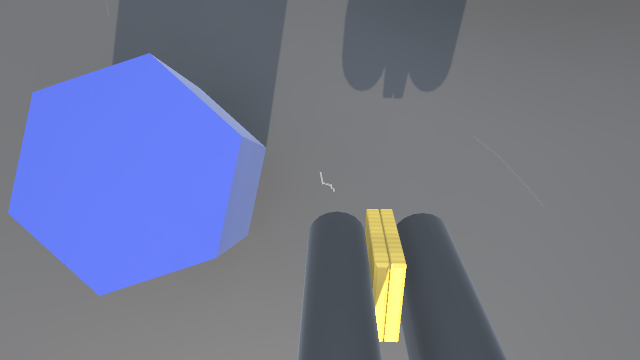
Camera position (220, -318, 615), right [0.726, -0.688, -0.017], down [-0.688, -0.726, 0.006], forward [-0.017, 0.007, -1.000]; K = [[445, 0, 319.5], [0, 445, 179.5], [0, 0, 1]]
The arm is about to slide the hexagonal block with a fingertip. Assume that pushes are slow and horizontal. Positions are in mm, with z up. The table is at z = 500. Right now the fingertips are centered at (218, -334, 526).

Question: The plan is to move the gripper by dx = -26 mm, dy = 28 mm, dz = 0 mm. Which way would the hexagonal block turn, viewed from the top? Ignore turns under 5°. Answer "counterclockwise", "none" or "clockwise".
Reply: clockwise

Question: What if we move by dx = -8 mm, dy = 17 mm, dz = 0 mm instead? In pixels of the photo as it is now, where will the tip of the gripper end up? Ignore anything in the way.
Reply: (288, 210)

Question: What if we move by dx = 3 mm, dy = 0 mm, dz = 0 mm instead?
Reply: (386, 234)

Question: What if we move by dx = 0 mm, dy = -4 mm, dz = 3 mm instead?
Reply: (393, 261)

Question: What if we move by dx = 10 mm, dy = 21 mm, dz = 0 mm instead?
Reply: (339, 134)
